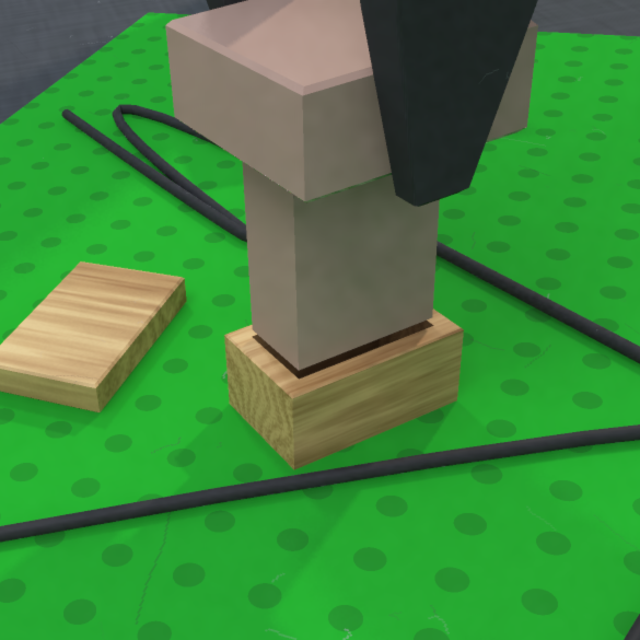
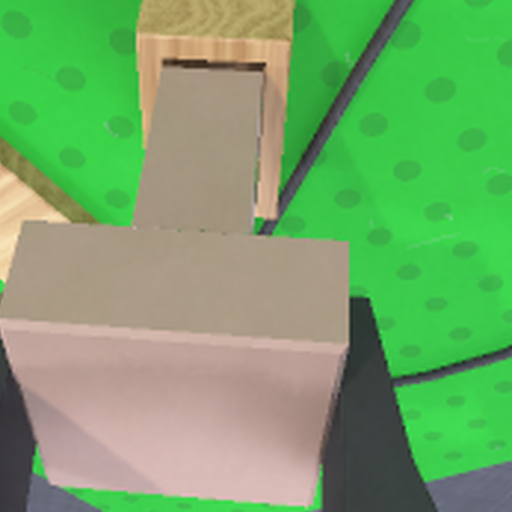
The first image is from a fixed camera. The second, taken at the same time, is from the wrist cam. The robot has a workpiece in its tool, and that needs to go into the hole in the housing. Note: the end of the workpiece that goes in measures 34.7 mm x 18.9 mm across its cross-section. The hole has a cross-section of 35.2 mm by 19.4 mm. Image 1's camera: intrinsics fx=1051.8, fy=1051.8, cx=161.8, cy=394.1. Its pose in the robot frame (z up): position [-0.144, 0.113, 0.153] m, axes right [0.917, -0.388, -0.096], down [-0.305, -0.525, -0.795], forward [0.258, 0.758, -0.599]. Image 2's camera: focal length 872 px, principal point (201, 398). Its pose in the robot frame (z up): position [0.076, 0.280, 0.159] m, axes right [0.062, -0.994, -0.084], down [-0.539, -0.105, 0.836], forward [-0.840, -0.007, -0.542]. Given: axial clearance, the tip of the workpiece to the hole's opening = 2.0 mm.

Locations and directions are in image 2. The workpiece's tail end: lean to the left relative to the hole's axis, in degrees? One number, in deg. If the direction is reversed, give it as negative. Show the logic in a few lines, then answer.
Leading end at (211, 144)
50 mm back along its center line: (185, 345)
If it were straight, that would be at (188, 346)
The difference has a component of 3.2 px to the left
At about 5.92 px/mm, that's 3.2 / 5.92 = 0.5 mm
Its tail end leans asin(0.5 / 50) = 1° that way, so its leading end points to the right
Answer: 1
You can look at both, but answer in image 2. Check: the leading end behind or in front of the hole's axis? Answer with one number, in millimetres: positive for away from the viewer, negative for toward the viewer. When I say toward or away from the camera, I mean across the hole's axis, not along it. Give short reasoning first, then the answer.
Image 2: leading end at (211, 144), hole at (212, 136)
Image 1: leading end at (341, 323), hole at (342, 331)
Let g be the gap along the axis, d the offset away from image 2's camera, and s the offset to the right in image 2
s ≈ 0.0 mm
In image 2 it looks 1.4 mm out along the axis: 0.65 g + 0.76 d = 1.4
In image 1 it looks 1.6 mm out along the axis: 0.83 g - 0.28 d - 0.48 s = 1.6
Solving: g = 2.0 mm, d = 0.2 mm
Answer: 0.2
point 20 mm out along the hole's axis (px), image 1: (342, 252)
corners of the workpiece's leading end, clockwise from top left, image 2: (161, 66), (263, 72), (255, 210), (168, 204)
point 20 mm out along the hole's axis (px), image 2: (204, 208)
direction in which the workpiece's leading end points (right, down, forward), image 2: [0.10, -0.84, 0.54]
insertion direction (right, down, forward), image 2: [0.08, -0.84, 0.54]
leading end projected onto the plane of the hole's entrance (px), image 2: (212, 137)
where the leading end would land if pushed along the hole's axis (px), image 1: (341, 331)
